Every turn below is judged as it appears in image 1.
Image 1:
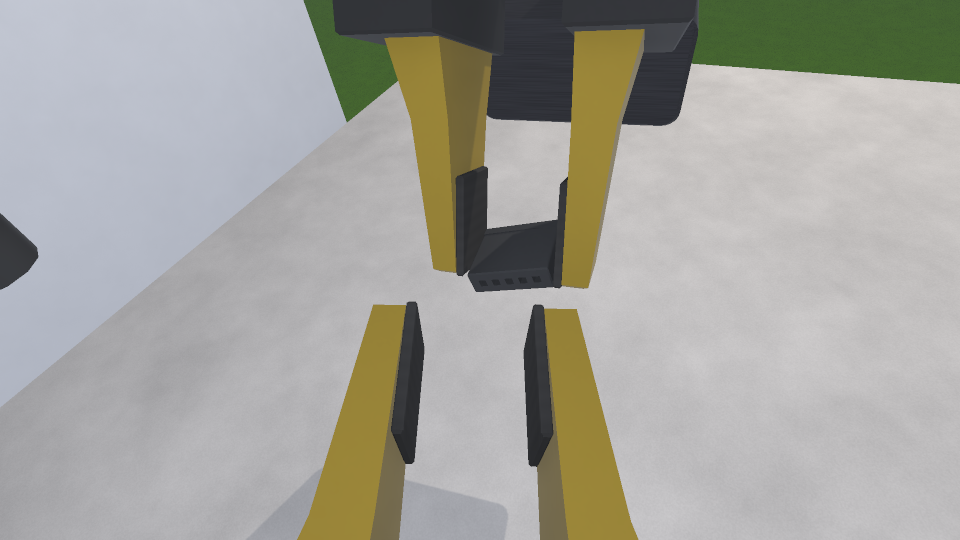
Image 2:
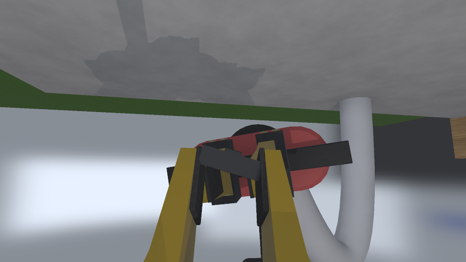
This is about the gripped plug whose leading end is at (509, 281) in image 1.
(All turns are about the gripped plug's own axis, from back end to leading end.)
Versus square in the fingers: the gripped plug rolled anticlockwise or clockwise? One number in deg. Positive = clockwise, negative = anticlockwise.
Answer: -15
